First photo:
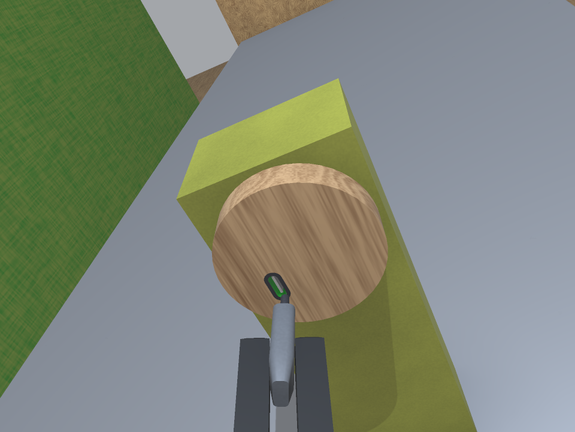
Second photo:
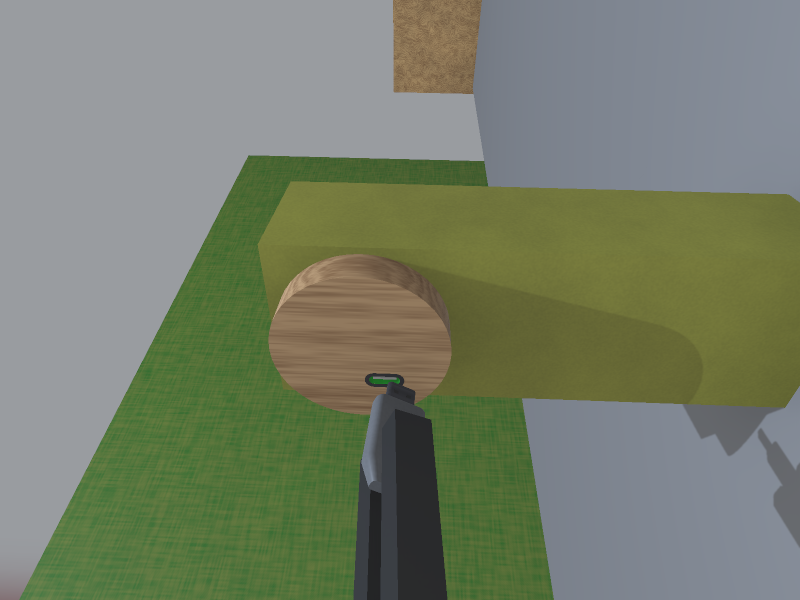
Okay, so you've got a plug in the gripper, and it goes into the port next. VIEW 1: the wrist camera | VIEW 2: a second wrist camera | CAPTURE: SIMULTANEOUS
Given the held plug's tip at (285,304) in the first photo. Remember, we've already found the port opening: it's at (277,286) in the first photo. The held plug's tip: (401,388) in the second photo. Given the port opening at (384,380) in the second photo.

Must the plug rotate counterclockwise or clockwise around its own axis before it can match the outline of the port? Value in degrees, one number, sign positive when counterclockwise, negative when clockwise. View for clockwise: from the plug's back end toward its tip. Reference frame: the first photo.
24

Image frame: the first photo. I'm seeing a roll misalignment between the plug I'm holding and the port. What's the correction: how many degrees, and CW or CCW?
24° CCW

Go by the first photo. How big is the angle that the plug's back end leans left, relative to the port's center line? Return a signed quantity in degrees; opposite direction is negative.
1

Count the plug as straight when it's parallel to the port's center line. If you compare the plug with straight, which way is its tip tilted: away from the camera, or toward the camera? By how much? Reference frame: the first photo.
Away from the camera, 3 degrees

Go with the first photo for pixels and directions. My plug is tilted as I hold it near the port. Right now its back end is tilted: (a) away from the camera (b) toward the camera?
b

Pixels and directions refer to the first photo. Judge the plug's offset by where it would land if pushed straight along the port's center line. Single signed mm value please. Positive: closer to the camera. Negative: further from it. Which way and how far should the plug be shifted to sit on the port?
4.3

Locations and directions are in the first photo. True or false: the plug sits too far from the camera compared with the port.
True
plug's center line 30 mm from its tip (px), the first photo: (281,387)
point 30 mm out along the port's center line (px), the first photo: (274,370)
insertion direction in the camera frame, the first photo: [0.00, -0.55, 0.84]
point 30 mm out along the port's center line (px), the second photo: (376,472)
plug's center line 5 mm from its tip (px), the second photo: (399,401)
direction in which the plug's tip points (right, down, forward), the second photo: [0.10, -0.59, 0.80]
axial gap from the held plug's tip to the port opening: 3.0 mm
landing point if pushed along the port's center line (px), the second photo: (402,380)
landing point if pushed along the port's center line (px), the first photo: (285,297)
